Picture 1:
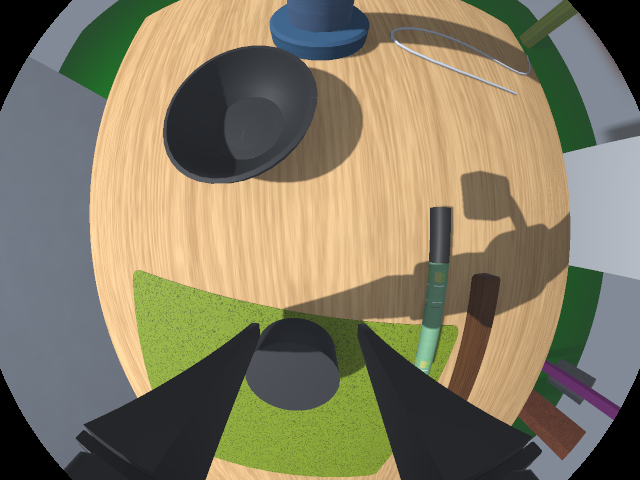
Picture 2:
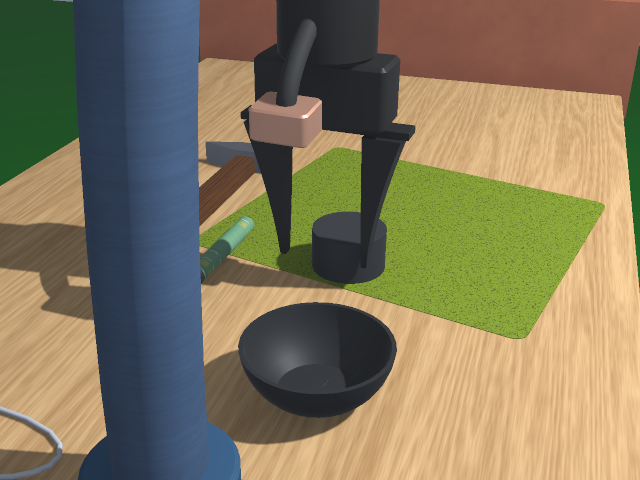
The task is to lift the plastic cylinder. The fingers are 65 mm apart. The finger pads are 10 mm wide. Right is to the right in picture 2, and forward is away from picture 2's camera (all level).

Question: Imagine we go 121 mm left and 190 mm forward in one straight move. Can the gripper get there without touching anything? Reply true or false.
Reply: false
